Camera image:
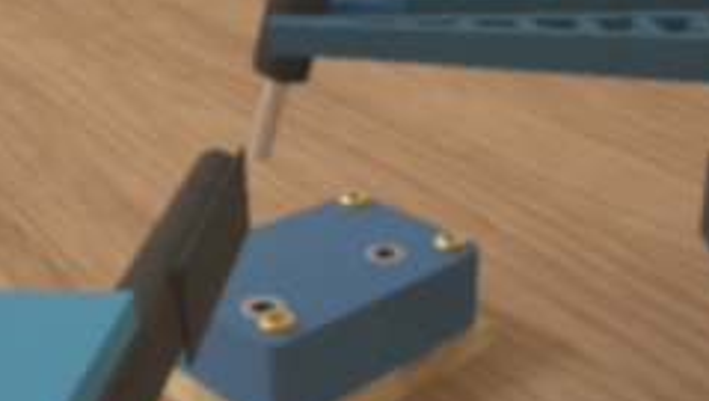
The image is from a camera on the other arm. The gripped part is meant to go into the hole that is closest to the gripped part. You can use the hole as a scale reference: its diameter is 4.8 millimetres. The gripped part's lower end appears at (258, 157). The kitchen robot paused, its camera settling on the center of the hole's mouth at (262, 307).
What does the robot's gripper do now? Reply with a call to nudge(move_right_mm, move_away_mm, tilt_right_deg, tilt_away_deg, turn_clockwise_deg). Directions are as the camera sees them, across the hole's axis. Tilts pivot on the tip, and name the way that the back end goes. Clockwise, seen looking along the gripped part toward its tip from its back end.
nudge(-0.5, -0.5, -14, 11, 0)
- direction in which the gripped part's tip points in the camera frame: [-0.32, 0.78, 0.54]
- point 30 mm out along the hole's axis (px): (255, 161)
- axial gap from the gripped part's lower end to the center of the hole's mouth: 30.6 mm
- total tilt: 18°
